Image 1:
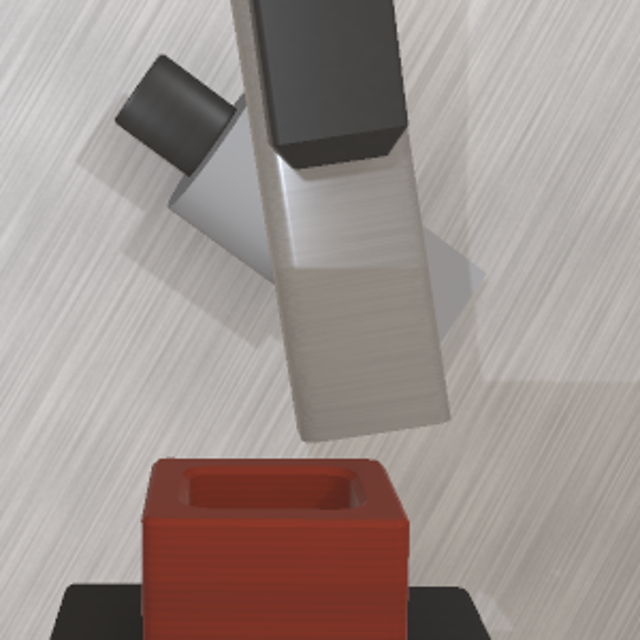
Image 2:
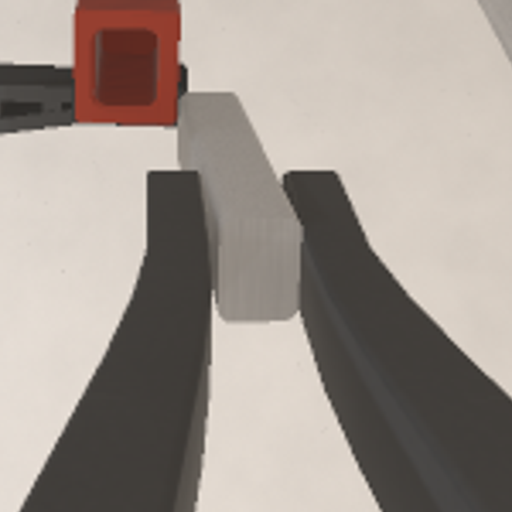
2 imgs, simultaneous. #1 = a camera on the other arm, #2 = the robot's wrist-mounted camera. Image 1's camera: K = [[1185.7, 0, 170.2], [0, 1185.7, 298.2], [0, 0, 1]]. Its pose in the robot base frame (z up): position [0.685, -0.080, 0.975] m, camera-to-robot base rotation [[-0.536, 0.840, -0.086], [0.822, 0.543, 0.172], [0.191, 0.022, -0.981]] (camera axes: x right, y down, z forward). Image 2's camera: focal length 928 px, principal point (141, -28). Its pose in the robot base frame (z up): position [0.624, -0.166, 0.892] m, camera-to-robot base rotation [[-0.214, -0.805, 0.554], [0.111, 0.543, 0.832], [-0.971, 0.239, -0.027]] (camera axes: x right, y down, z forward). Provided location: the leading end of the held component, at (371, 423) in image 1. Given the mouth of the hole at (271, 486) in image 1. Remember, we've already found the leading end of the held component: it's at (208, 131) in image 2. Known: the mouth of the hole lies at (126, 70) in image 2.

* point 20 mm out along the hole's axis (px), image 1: (272, 205)
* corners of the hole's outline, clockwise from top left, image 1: (188, 467), (349, 468), (363, 507), (185, 505)
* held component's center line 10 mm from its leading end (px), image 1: (353, 301)
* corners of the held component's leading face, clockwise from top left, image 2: (178, 92), (239, 90), (237, 169), (177, 170)
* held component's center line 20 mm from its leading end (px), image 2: (232, 197)
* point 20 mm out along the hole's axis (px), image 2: (121, 149)
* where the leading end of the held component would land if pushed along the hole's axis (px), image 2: (207, 125)
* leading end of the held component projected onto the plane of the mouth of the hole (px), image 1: (371, 442)

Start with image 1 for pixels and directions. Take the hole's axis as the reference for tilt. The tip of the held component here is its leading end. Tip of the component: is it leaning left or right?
Right.

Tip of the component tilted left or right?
Right

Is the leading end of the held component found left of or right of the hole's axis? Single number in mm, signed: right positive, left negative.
+7

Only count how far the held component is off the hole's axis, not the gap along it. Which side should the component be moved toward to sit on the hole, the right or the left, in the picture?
left

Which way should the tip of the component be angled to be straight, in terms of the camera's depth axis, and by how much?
Away from the camera, 4°

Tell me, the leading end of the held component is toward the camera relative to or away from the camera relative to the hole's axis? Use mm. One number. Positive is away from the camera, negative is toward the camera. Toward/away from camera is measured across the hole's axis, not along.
+12

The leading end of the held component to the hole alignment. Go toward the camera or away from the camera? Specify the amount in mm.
12 mm toward

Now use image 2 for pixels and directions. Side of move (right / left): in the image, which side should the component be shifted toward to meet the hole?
Left

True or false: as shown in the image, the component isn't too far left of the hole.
True
